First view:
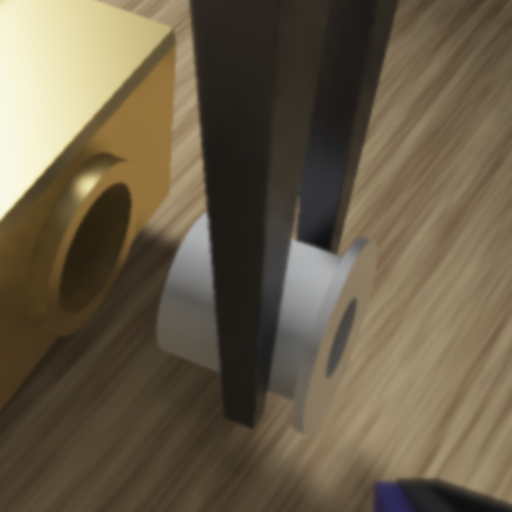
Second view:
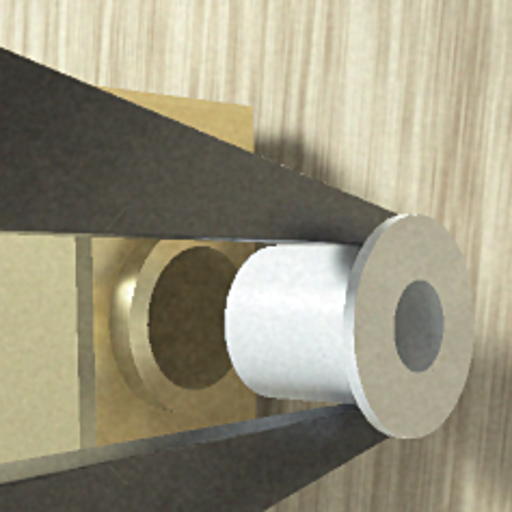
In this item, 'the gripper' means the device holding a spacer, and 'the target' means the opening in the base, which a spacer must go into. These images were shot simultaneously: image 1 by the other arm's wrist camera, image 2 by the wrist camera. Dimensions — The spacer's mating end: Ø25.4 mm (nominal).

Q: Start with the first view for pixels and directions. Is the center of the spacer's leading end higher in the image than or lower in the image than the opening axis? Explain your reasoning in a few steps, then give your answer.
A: Leading end at x=189, y=280, opening at x=96, y=248
Gap along the axis ≈ 18.5 mm
Pushed straight in, it lands at x=98, y=241
Its miss has a component of 7.4 px toward the top of the picture
Scale that way ≈ 5.57 px/mm
Offset = 7.4 / 5.57 = 1.3 mm
=> higher
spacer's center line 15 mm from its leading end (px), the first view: x=268, y=310
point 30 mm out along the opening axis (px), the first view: x=246, y=313
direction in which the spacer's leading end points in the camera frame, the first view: [-0.89, -0.29, 0.37]
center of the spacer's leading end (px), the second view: x=278, y=321
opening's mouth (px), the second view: x=200, y=318
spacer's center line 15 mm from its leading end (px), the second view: x=350, y=323
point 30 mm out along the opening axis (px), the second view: x=339, y=328
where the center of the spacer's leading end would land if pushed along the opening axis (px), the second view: x=195, y=315

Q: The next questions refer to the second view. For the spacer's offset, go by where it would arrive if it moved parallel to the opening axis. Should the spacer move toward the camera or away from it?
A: away

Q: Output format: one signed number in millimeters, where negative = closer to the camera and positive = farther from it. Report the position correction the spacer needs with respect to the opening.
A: 1.4
